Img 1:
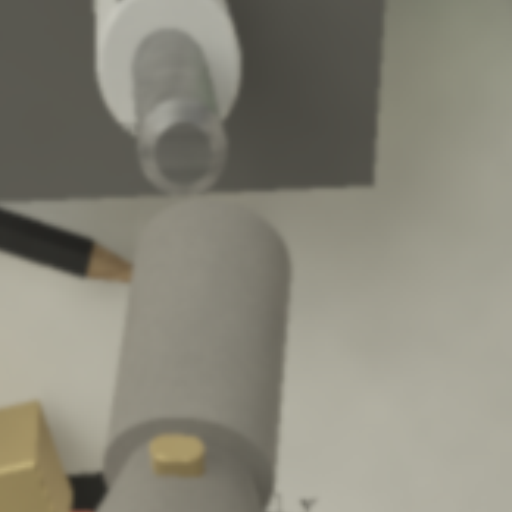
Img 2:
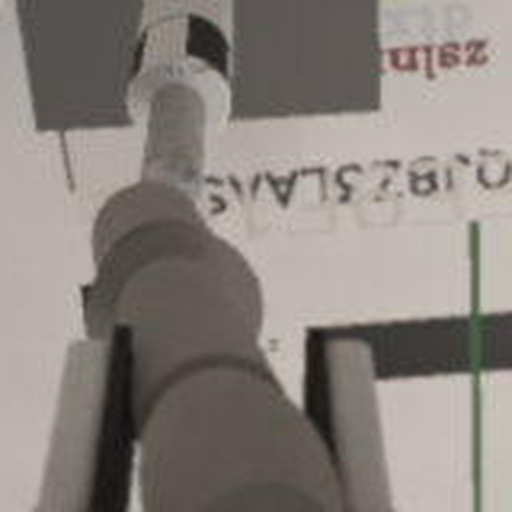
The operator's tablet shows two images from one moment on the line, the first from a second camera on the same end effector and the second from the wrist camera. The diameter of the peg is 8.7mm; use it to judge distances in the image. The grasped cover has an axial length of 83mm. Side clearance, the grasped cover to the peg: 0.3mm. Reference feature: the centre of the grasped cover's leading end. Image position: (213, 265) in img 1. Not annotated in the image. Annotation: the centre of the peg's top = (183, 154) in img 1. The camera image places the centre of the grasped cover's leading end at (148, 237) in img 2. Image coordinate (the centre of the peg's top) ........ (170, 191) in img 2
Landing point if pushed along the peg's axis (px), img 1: (200, 192)
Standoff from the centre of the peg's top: 17 mm
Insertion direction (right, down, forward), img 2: [0.01, -0.48, 0.88]
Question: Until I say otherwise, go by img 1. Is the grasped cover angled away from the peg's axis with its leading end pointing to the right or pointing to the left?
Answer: Right
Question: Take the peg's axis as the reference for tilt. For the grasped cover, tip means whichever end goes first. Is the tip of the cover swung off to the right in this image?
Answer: Yes.
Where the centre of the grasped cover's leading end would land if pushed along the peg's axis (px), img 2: (156, 169)
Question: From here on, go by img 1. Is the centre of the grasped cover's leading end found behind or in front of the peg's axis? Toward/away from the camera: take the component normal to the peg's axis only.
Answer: Behind
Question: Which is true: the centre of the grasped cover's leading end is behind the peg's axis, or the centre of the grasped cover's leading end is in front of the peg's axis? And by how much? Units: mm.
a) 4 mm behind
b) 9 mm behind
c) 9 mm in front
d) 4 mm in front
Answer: a
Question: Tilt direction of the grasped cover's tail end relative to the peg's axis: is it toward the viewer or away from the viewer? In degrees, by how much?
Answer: 17° away
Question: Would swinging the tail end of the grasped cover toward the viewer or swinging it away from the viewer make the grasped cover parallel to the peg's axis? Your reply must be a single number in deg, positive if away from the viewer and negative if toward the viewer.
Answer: -17
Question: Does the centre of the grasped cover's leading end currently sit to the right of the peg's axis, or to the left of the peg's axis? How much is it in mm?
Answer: 1 mm right
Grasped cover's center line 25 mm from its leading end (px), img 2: (166, 289)
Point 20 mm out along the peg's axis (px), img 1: (197, 237)
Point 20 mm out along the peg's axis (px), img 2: (162, 273)
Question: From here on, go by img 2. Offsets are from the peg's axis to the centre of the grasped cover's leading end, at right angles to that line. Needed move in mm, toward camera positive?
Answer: -3 mm
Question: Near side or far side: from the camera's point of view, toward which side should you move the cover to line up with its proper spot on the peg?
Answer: Far side
